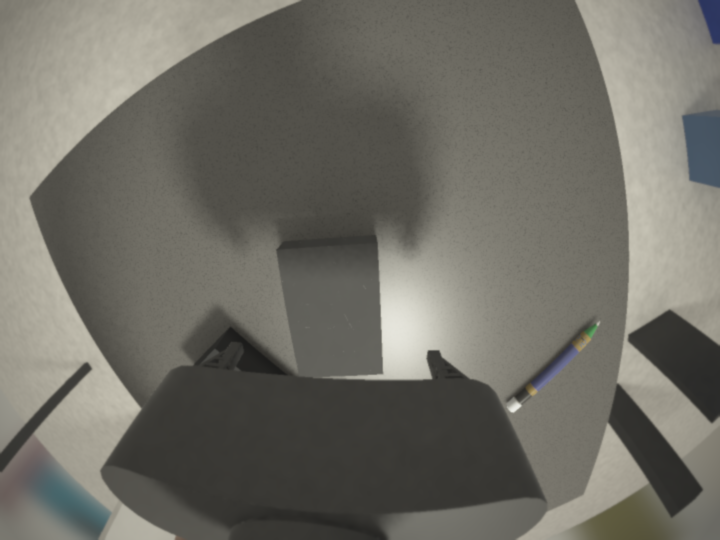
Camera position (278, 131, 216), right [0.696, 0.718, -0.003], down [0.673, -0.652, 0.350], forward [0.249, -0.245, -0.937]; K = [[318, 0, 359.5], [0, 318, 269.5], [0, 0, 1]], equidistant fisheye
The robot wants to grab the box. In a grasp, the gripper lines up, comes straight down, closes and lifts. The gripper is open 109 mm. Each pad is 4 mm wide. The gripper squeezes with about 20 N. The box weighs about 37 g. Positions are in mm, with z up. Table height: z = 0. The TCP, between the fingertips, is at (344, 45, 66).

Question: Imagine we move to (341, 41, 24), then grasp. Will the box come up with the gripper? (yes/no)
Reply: no
